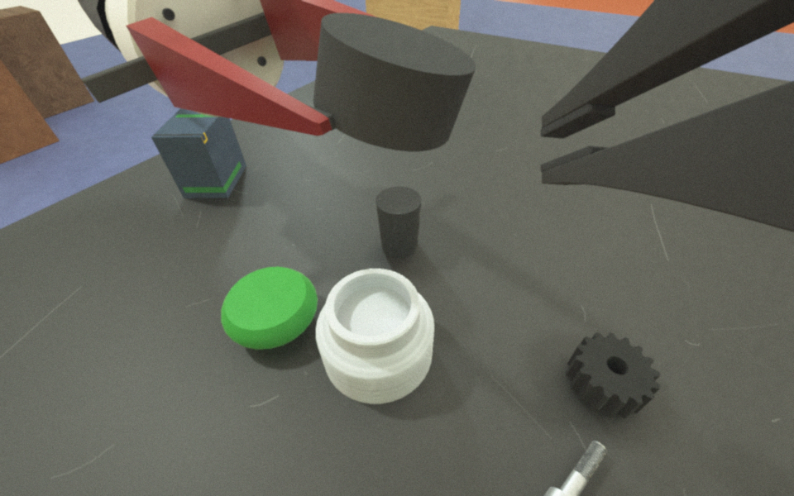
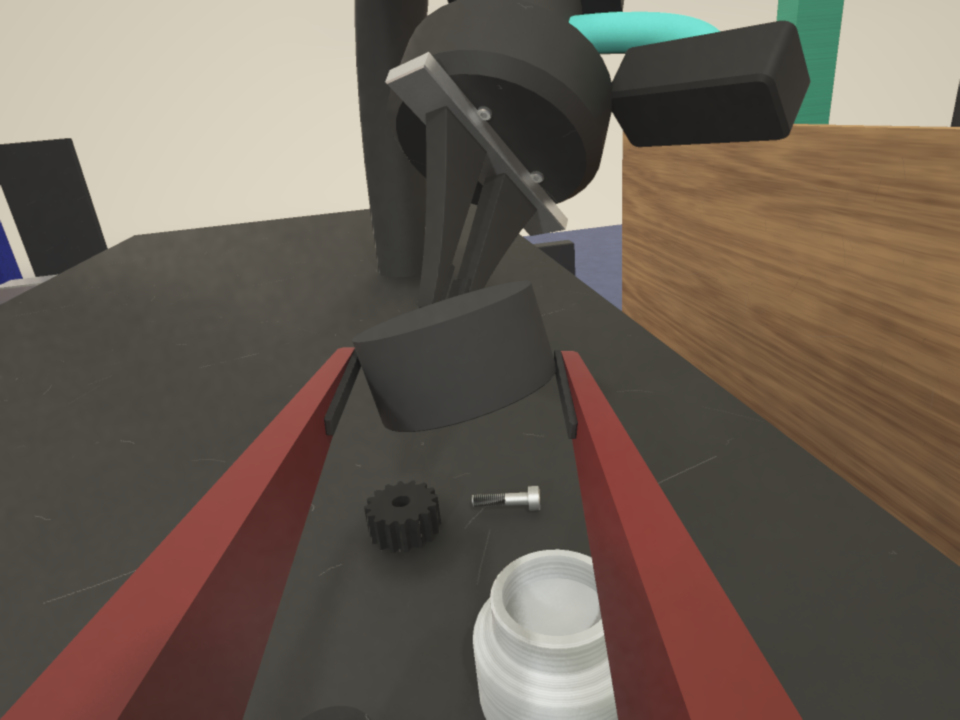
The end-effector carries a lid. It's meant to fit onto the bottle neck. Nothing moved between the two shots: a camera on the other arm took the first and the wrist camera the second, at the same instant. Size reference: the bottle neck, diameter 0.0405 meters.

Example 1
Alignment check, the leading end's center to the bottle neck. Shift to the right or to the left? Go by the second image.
Right
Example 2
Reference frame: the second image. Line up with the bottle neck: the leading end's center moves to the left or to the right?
Right
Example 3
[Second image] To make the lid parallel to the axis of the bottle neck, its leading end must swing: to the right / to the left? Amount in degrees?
13° left
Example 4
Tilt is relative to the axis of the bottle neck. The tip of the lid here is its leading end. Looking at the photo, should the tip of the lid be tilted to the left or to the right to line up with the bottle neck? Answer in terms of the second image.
To the left.
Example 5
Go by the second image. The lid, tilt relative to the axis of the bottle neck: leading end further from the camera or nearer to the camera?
Nearer
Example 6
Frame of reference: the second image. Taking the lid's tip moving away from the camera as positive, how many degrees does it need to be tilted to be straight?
10°
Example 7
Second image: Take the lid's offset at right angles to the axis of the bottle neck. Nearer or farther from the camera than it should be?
nearer
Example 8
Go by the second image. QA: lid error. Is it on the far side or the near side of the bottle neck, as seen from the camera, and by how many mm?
Near side, 8.2 mm
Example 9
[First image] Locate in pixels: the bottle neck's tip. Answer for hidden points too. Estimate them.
x=372, y=302
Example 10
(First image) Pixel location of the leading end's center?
x=383, y=114
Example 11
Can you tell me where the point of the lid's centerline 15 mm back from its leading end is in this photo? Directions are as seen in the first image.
x=395, y=66
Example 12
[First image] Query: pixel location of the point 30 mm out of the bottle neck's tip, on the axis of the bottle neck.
x=366, y=253
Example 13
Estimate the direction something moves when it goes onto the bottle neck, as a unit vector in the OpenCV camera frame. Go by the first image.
[0.03, 0.71, 0.71]
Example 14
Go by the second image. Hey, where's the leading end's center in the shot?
x=469, y=393
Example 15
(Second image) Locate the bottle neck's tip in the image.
x=555, y=592
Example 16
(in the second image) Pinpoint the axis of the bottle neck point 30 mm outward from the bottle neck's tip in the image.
x=551, y=512
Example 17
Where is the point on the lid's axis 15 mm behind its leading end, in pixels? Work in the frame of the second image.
x=450, y=336
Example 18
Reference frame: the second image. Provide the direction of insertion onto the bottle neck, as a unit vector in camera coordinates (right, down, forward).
[0.08, 0.92, 0.39]
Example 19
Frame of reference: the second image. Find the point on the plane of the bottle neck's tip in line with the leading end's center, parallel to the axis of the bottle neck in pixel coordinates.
x=492, y=617
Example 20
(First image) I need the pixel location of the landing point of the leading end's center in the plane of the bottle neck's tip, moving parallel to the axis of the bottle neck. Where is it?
x=391, y=268
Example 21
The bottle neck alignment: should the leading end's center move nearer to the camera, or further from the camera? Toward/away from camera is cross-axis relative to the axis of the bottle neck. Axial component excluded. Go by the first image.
Nearer
